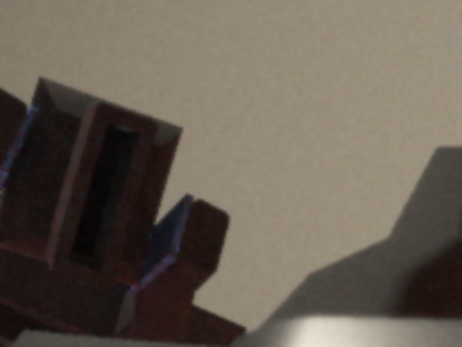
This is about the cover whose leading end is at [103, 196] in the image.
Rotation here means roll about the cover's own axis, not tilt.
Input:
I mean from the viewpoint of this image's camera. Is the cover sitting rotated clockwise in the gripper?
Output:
No
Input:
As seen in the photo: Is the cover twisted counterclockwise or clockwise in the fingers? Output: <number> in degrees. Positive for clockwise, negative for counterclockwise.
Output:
-10
